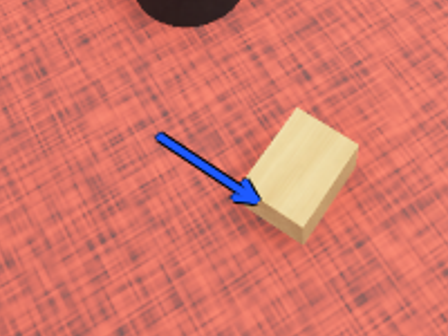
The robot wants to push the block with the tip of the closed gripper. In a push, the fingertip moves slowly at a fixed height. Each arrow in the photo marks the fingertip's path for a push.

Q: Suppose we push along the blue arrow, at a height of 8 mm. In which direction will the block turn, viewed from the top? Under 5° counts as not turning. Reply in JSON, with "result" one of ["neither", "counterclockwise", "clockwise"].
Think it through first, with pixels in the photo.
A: The push goes from (160, 136) to (254, 199).
In the photo, it goes mostly right.
The center of mass is at (300, 176).
The push's line passes below the center of mass.
Pushing right, below the center of mass, turns it counterclockwise.
Answer: {"result": "counterclockwise"}
